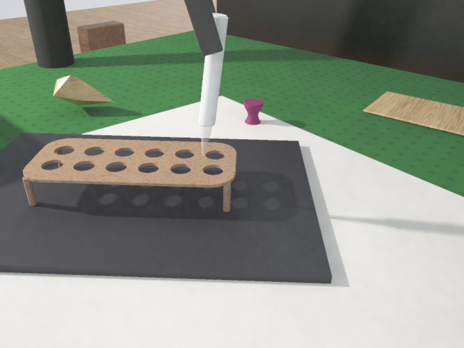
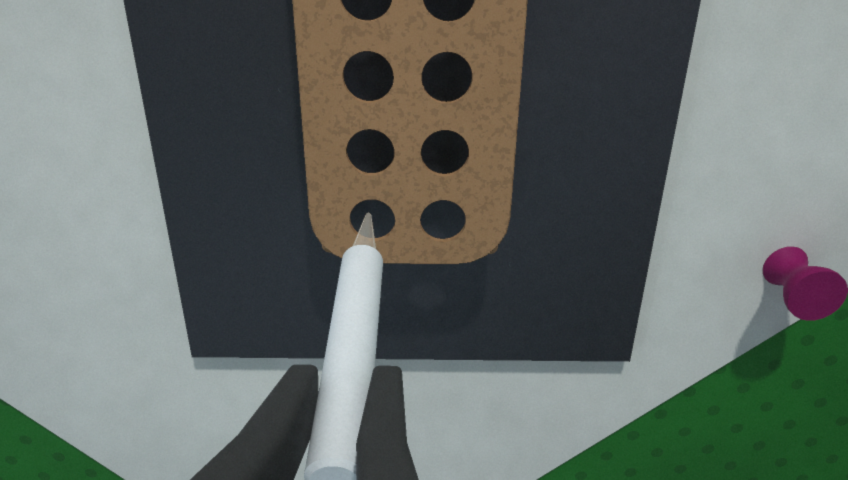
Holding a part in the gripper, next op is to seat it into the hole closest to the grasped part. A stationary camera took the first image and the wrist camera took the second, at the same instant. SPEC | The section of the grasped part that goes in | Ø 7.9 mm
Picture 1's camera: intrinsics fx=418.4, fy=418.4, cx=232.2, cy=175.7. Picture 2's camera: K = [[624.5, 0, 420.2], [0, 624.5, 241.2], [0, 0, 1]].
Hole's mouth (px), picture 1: (213, 169)
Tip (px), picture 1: (203, 155)
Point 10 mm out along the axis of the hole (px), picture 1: (213, 157)
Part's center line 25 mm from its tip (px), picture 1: (207, 122)
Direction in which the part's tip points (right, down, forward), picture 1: [-0.13, 0.86, 0.50]
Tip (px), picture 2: (368, 214)
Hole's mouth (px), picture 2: (372, 220)
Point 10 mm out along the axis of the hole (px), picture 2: (369, 234)
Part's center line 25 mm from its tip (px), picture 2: (362, 263)
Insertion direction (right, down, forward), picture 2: [0.01, -0.45, 0.89]
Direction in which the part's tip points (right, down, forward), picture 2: [0.00, -0.55, 0.84]
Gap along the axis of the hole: 11 mm
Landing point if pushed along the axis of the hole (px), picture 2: (371, 200)
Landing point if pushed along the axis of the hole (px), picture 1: (203, 169)
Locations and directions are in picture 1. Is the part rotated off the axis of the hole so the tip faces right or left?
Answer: Left
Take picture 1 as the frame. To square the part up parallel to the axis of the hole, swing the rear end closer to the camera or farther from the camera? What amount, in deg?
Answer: 0°
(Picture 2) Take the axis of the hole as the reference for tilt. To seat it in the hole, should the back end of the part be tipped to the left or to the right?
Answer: left
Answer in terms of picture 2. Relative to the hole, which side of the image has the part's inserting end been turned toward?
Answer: Left
